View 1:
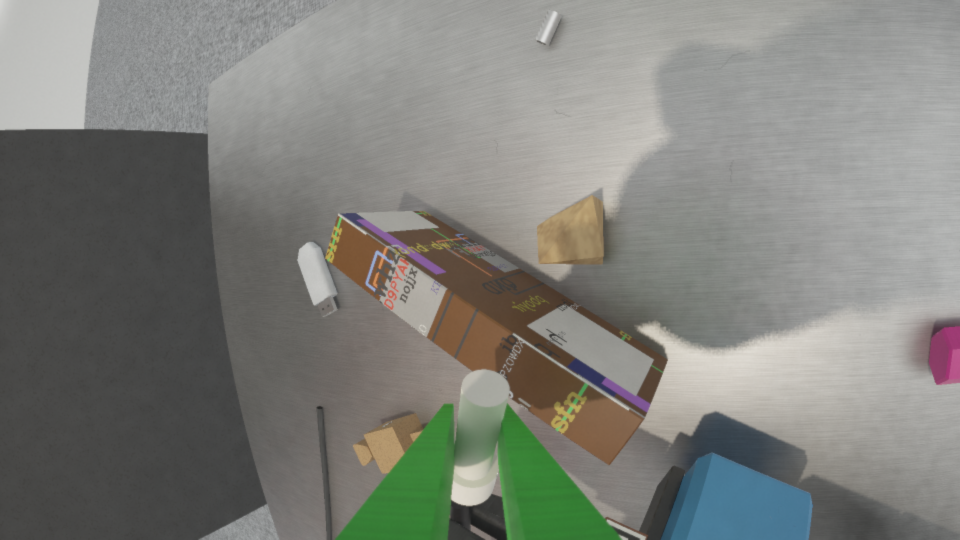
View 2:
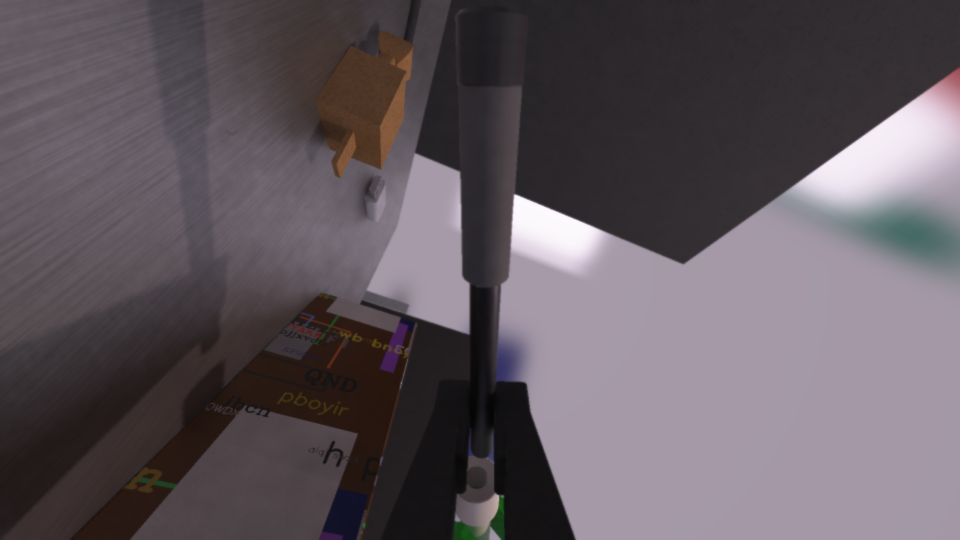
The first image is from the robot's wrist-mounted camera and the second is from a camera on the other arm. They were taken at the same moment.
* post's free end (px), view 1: (459, 499)
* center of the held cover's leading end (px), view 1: (468, 483)
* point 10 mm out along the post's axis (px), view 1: (457, 485)
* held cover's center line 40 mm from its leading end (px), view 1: (482, 408)
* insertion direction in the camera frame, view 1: [0.00, 0.84, 0.55]
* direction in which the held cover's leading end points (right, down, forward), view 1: [-0.10, 0.80, 0.59]
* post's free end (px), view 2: (481, 447)
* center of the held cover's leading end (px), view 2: (476, 477)
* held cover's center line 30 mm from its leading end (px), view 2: (475, 529)
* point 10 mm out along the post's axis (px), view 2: (480, 464)
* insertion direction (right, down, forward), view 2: [0.01, -0.86, -0.51]
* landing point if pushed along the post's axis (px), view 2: (476, 456)
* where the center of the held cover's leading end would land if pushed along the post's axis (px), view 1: (468, 501)
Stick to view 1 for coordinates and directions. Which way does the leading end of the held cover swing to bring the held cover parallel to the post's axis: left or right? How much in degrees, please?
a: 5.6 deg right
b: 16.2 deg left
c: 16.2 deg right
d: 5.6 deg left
a
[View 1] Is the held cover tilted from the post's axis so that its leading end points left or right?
left
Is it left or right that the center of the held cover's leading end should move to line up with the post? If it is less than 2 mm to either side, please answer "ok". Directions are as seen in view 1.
left
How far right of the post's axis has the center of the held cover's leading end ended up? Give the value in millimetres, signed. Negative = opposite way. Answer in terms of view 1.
3
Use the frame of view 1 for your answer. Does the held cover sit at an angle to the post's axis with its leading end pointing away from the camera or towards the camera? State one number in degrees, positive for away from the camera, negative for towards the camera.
3.6
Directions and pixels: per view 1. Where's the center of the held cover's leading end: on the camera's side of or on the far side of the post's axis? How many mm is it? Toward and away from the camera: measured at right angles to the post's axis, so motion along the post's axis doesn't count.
camera's side, 1 mm
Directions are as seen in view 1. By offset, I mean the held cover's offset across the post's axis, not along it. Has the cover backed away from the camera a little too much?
No
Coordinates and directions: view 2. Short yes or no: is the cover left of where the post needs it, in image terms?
Yes
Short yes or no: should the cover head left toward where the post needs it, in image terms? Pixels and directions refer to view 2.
No
